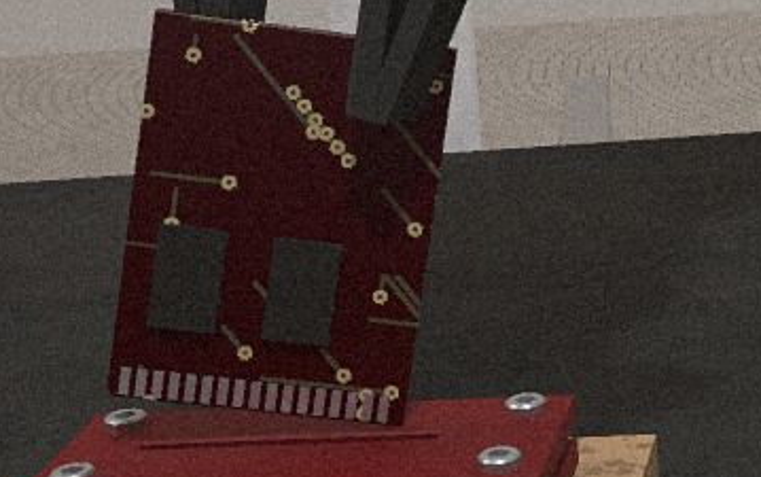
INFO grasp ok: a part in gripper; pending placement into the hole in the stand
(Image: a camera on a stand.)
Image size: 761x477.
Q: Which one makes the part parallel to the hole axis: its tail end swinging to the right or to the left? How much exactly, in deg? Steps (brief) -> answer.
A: Leading end at (256, 409)
30 mm back along its center line: (287, 182)
If it were straight, that would be at (237, 179)
The difference has a component of 49.6 px to the right
At about 8.33 px/mm, that's 49.6 / 8.33 = 6.0 mm
Its tail end leans asin(6.0 / 30) = 12° that way, so its leading end points to the left
So: 12° left
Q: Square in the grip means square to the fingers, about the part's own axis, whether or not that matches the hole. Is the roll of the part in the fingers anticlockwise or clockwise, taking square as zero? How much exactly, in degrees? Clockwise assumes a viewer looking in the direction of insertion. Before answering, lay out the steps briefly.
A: Across its leading end, its midline runs from (107, 393) to (403, 425)
Square in the fingers, that would run from (135, 372) to (382, 448)
So it's rolled about 26° anticlockwise
So: 26° anticlockwise
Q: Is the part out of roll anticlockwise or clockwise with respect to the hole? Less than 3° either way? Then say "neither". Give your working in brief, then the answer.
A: Across its leading end, its midline runs from (107, 393) to (403, 425)
Matched to the hole, that would run from (112, 386) to (400, 432)
So it's rolled about 8° anticlockwise
So: Anticlockwise
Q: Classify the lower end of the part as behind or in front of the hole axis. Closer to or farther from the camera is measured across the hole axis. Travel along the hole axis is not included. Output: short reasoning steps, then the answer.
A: Leading end at (256, 409), hole at (288, 440)
Gap along the axis ≈ 3.9 mm
Pushed straight in, it lands at (259, 438)
Its miss has a component of 5.6 px away from the viewer
Scale that way ≈ 2.68 px/mm
Offset = 5.6 / 2.68 = 2.1 mm
So: Behind
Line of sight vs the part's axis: 68°
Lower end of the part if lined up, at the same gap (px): (286, 410)
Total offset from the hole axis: 4.1 mm
